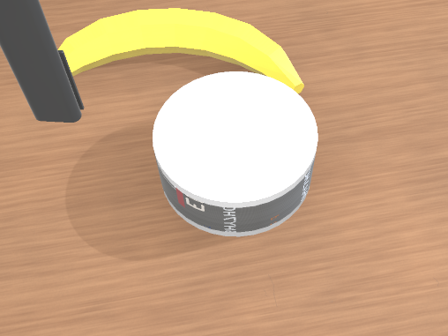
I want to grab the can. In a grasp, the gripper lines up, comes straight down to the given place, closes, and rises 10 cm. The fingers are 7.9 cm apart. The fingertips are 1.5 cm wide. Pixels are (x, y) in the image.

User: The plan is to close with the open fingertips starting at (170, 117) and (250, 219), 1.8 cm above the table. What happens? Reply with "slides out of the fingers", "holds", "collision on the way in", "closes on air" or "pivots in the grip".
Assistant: collision on the way in
